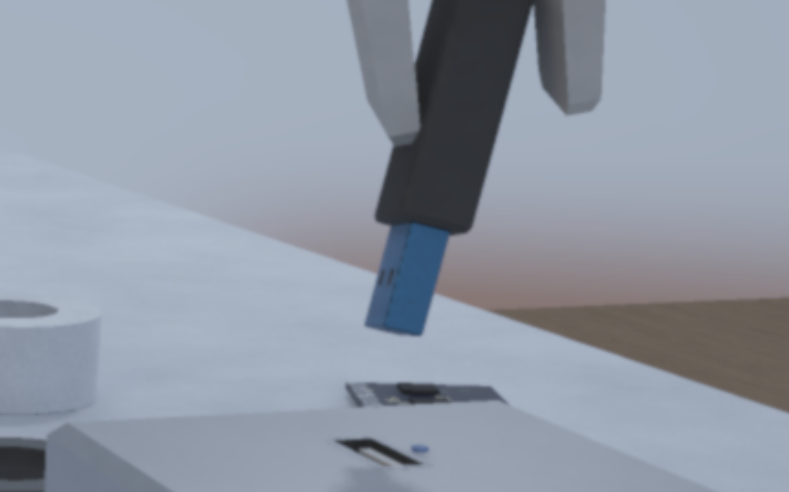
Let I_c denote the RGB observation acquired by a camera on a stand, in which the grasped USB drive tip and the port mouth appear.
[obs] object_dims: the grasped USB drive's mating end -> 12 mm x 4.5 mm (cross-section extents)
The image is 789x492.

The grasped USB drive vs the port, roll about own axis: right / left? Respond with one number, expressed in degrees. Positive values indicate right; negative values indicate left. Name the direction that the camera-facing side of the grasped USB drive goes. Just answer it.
-19
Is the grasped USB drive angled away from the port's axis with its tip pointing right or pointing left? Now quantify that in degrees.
left, 10°
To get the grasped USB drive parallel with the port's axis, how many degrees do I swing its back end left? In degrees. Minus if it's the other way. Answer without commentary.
+10
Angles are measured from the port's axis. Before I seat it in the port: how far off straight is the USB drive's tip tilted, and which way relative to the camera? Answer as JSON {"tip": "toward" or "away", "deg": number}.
{"tip": "toward", "deg": 13}
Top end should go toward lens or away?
toward
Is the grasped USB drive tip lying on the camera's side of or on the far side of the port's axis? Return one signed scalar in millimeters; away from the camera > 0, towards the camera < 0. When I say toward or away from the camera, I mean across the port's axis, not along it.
+0.6
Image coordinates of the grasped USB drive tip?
(392, 331)
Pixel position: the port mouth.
(377, 452)
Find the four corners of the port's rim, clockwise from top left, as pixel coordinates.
(331, 440), (371, 438), (425, 465), (384, 467)
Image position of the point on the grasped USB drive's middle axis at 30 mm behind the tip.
(462, 68)
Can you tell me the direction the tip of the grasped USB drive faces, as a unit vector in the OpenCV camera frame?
[-0.24, 0.97, 0.10]
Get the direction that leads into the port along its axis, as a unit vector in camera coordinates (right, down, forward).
[-0.02, 0.96, 0.28]
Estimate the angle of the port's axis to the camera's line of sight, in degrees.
76°
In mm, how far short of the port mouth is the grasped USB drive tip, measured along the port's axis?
13.9 mm
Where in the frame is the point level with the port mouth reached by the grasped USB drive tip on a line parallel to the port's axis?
(382, 451)
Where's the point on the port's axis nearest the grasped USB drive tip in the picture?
(387, 332)
